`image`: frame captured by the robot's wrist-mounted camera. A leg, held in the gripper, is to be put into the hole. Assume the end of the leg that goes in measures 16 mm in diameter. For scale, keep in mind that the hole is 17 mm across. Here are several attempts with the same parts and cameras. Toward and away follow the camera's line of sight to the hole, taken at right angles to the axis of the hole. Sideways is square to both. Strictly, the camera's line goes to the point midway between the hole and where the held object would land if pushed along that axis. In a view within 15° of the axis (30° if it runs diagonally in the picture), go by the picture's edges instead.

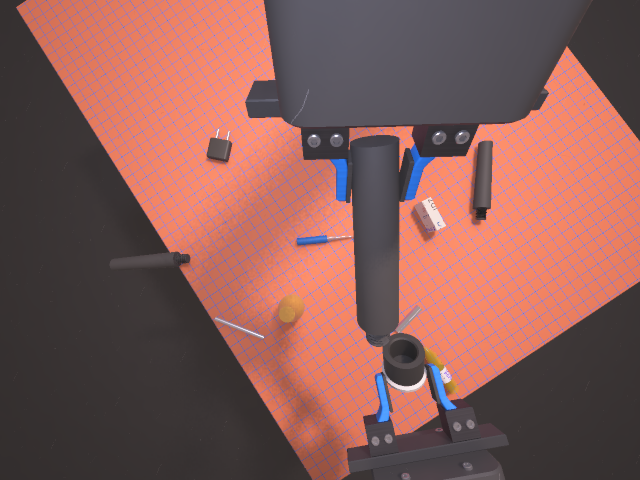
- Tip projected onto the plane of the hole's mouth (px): [378, 341]
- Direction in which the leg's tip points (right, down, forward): [0.12, 0.84, 0.52]

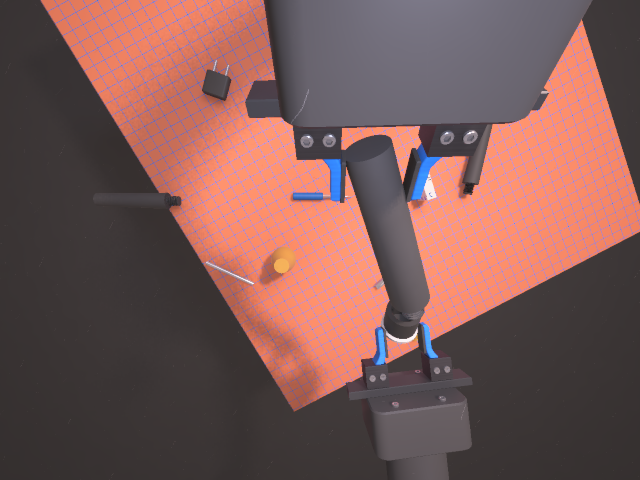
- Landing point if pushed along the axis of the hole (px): [409, 321]
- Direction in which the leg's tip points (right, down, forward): [0.36, 0.69, 0.62]

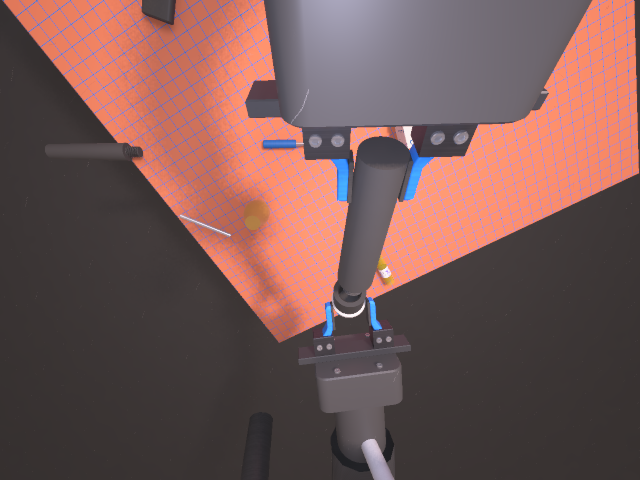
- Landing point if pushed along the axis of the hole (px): [352, 288]
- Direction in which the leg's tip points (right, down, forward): [0.00, 0.56, 0.83]

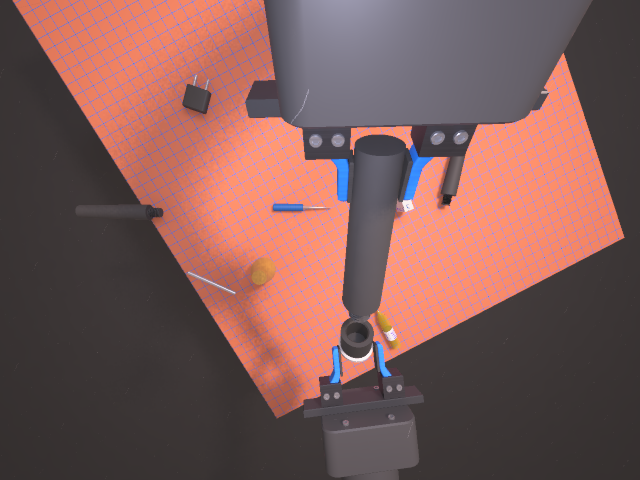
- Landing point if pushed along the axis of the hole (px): [357, 331]
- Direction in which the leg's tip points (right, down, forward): [0.03, 0.73, 0.68]

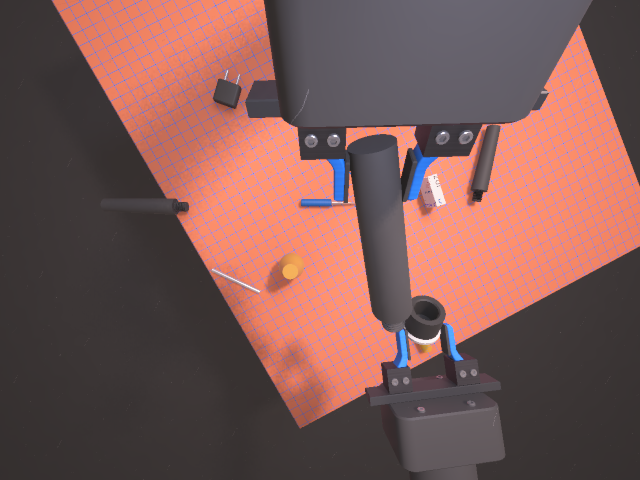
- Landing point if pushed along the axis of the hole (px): [393, 324]
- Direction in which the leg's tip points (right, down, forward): [0.23, 0.77, 0.59]

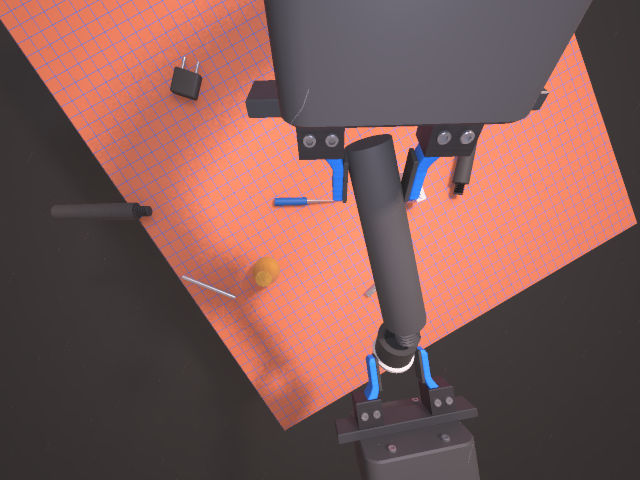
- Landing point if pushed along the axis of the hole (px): [407, 339]
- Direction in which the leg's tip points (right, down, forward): [0.29, 0.83, 0.48]

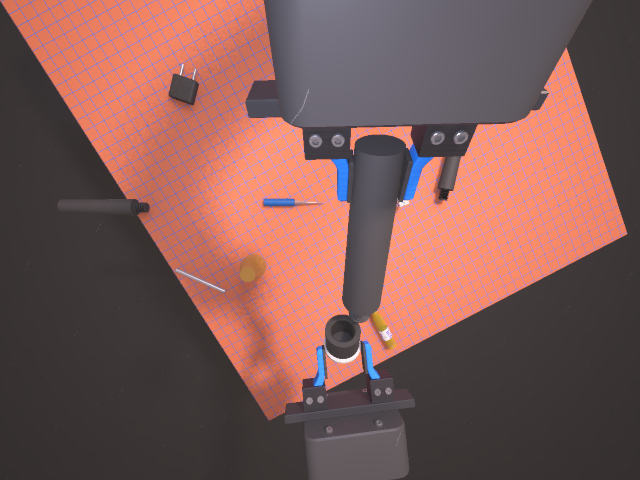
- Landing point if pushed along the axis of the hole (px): [358, 320]
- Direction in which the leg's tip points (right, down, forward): [0.03, 0.73, 0.68]

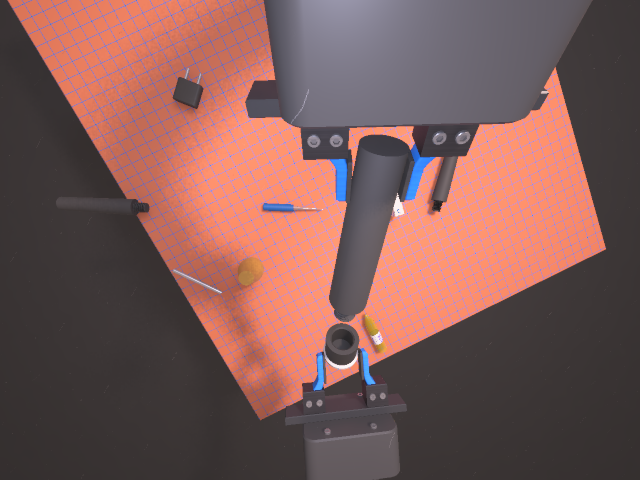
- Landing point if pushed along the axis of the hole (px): [341, 331]
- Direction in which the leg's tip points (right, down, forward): [-0.07, 0.72, 0.69]
